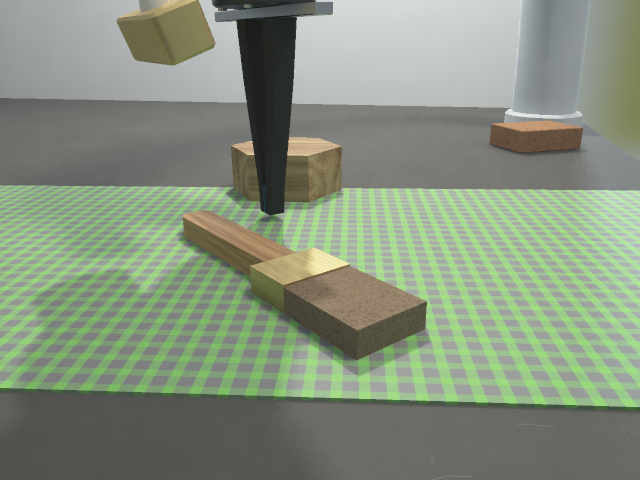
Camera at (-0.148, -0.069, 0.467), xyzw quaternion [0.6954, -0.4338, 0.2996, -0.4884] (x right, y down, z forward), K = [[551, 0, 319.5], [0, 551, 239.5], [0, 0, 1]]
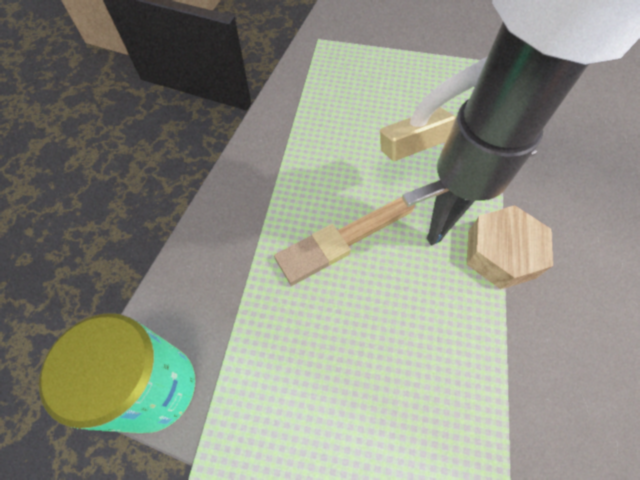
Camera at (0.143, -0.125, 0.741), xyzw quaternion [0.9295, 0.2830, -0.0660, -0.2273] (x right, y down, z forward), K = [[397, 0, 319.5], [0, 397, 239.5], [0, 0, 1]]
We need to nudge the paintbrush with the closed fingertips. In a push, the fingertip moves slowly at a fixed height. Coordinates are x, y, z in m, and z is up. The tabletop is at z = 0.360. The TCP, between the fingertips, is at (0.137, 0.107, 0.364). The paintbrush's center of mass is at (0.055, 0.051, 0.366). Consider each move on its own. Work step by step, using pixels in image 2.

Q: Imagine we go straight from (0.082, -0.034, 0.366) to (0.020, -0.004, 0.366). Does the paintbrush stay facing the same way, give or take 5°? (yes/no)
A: Center of mass: (341, 239)
Path: (317, 317) to (284, 262)
Looking along the push, its line passes 0.065 m left of the center of mass.
Pushing on the left turns it clockwise.
Answer: no

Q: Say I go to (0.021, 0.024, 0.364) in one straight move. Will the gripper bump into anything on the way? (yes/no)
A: Path of the gripper's tip: (433, 240) to (299, 243)
Height above the table: 0.004 m to 0.004 m
After 0.073 m, a finger hits the paintbrush at (358, 236).
Answer: yes

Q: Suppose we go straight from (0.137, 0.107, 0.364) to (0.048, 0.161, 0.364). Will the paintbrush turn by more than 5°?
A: Center of mass: (341, 239)
Path: (433, 240) to (386, 168)
Looking along the push, its line passes 0.090 m right of the center of mass.
Pushing on the right turns it counterclockwise.
Answer: Yes

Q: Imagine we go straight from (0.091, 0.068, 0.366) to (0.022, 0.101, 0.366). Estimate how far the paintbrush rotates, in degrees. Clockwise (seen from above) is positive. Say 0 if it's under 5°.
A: Center of mass: (341, 239)
Path: (378, 244) to (340, 192)
Looking along the push, its line passes 0.031 m right of the center of mass.
Pushing on the right turns it counterclockwise.
Answer: -43

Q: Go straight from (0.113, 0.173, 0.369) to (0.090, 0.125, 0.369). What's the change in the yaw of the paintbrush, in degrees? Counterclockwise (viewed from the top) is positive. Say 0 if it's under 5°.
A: Center of mass: (341, 239)
Path: (441, 185) to (403, 205)
The line of the push goes through the center of mass.
That leaves almost no lever to turn it.
Answer: 0

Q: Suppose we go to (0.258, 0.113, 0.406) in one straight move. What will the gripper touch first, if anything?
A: Path of the gripper's tip: (433, 240) to (568, 280)
Height above the table: 0.004 m to 0.046 m
After 0.031 m, a finger hits the hexagonal block at (478, 241).
Answer: The hexagonal block

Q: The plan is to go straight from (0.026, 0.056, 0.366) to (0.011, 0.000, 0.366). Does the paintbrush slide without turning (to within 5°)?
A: Center of mass: (341, 239)
Path: (321, 222) to (279, 254)
Looking along the push, its line passes 0.029 m right of the center of mass.
The fingertip meets that side 79° from head-on, so it slides along it, and the force ends up near the center of mass.
Answer: Yes

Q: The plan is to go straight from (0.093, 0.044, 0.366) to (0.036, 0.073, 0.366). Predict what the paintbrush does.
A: Center of mass: (341, 239)
Path: (369, 263) to (337, 216)
Looking along the push, its line passes 0.011 m right of the center of mass.
Pushing on the right turns it counterclockwise.
Answer: It slides, and turns counterclockwise by about 30° (seen from above).
